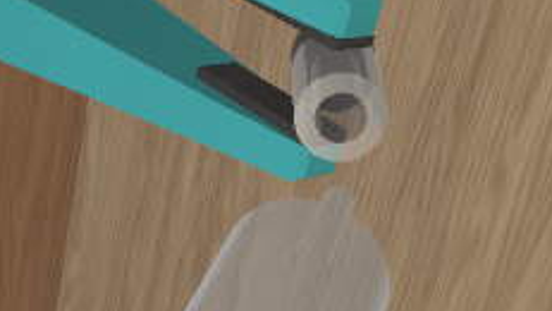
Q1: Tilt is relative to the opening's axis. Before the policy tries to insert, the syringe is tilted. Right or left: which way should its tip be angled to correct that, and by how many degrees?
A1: Left, 14.0 degrees

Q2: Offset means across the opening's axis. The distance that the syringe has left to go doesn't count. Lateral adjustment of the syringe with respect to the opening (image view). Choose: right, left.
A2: Right
